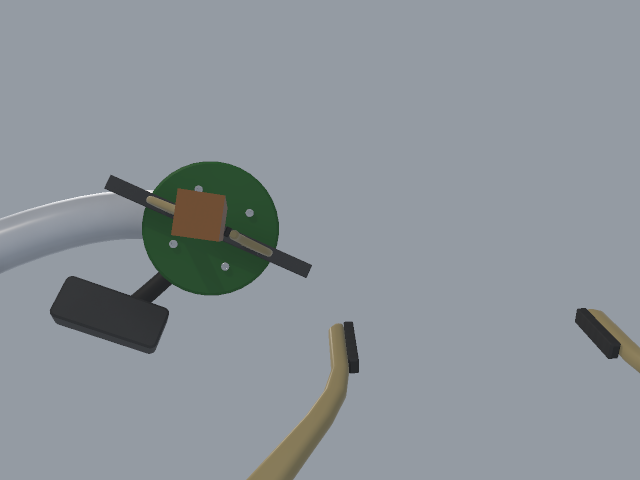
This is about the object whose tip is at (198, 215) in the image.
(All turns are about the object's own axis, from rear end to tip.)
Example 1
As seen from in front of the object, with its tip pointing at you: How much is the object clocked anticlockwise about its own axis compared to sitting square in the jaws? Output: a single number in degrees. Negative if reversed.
16
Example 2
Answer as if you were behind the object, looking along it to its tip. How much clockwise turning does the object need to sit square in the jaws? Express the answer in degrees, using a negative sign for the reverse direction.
-16
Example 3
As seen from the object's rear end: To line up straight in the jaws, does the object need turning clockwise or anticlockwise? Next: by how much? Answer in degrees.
16° anticlockwise
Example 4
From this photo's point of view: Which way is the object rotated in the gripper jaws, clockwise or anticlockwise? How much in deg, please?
16° anticlockwise
